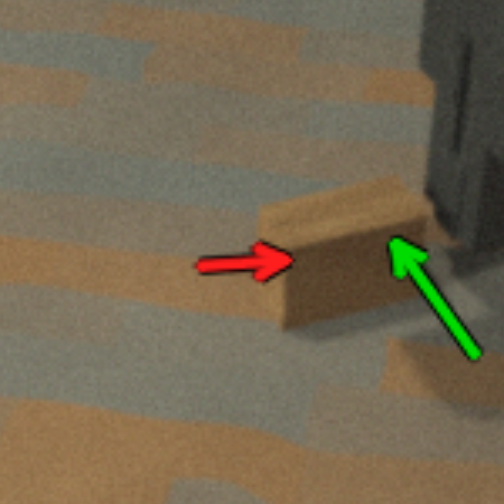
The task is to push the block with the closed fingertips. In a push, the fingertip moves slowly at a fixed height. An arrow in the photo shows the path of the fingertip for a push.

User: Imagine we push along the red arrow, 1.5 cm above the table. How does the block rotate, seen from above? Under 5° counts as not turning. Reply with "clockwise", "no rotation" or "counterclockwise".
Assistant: no rotation

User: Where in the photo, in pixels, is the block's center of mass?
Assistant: [339, 252]
